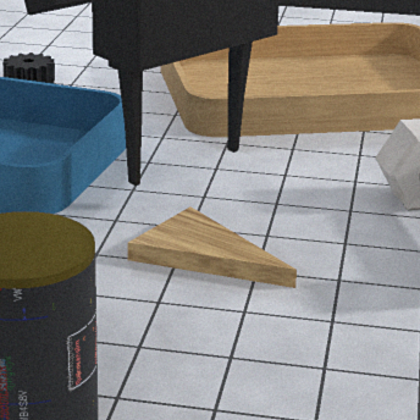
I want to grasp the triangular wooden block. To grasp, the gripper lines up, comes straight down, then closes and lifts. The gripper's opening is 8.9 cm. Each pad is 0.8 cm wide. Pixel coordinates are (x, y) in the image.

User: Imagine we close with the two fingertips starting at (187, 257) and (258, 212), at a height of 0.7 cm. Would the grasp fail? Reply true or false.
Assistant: true
